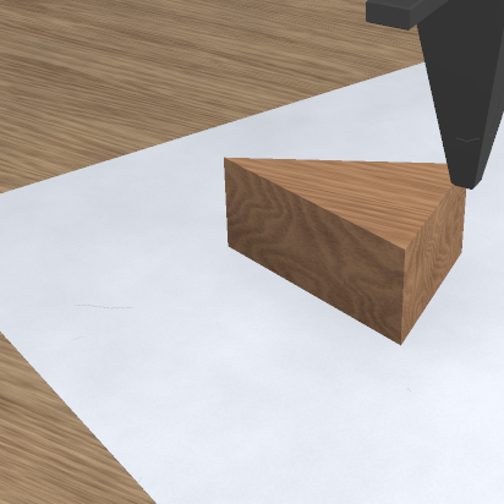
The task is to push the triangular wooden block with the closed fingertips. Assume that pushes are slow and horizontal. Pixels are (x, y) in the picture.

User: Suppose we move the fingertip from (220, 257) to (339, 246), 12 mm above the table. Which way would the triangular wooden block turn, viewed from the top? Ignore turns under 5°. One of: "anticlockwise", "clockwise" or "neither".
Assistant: clockwise
